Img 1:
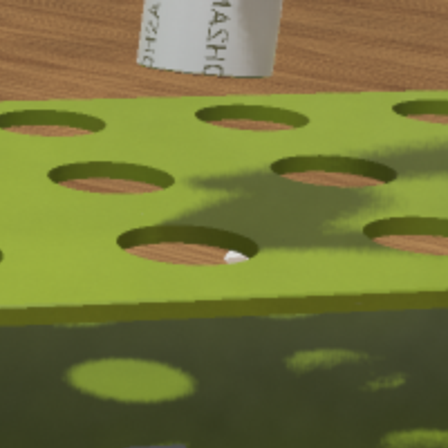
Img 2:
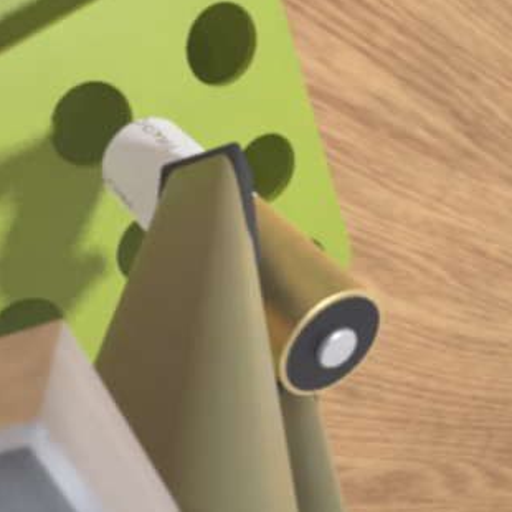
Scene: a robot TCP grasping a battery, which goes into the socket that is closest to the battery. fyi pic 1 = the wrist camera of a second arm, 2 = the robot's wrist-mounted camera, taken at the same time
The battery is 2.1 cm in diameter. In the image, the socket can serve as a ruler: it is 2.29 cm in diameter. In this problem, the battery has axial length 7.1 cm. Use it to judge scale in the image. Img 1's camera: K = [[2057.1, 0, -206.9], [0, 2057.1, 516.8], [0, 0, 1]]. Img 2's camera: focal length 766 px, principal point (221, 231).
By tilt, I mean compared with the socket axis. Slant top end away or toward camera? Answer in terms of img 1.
toward
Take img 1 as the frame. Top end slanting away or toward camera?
away
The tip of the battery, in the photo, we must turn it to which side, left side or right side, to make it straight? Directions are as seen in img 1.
right
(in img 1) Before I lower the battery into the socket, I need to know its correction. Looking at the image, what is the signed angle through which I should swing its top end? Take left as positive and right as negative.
2.5°
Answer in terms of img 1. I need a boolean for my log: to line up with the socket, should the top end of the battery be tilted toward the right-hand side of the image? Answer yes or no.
no
